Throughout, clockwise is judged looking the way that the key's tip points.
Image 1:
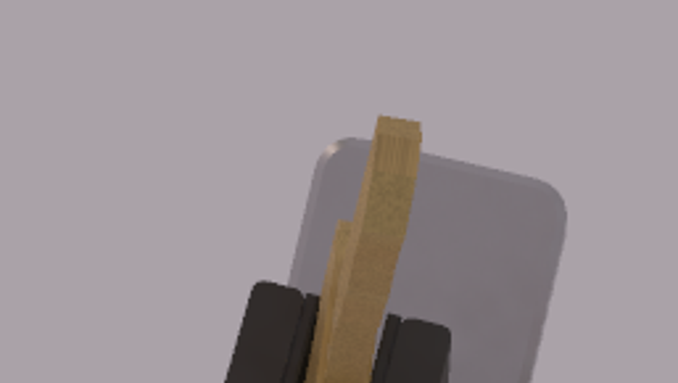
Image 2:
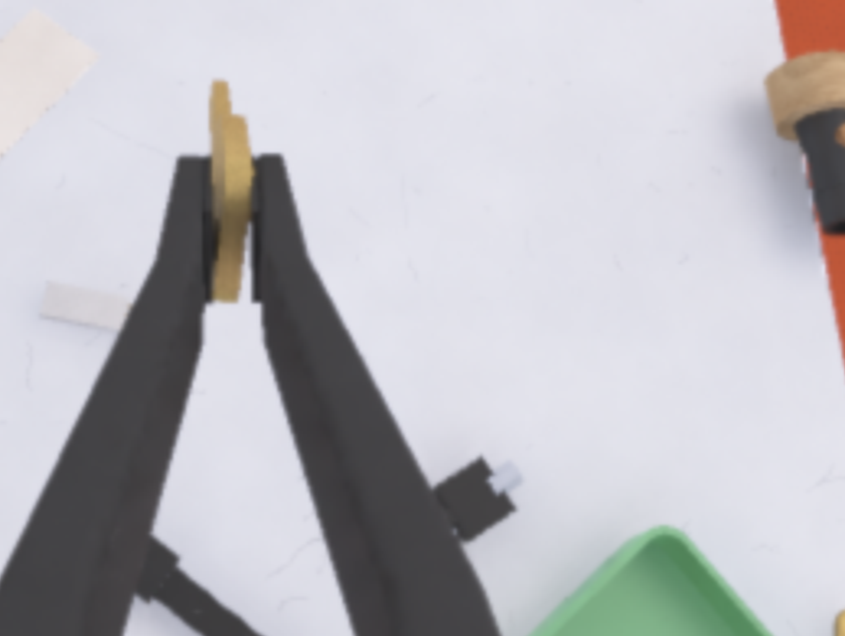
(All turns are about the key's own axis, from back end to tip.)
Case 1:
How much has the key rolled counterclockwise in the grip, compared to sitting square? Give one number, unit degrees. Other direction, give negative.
-6.3

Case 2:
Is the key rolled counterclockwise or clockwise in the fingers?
clockwise
